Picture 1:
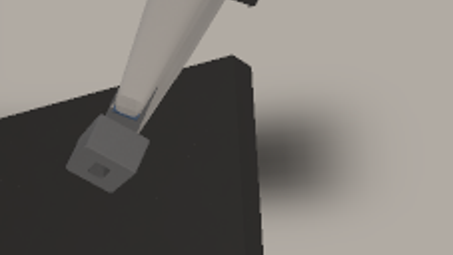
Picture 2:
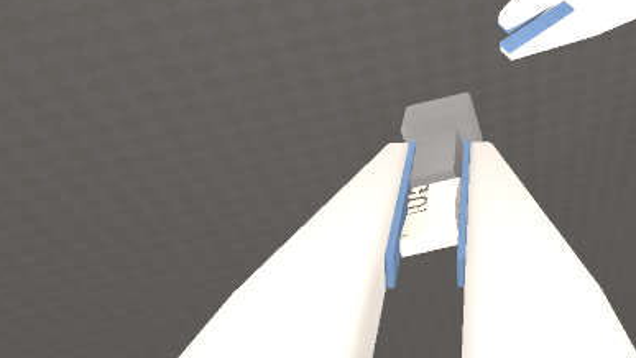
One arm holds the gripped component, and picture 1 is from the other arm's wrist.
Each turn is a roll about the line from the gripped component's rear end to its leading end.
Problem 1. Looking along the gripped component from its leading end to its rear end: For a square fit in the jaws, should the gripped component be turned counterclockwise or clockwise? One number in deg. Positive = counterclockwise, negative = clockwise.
+13.9
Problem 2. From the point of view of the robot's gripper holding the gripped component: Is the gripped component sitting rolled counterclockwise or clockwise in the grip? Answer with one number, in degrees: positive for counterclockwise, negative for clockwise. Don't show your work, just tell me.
+13.9
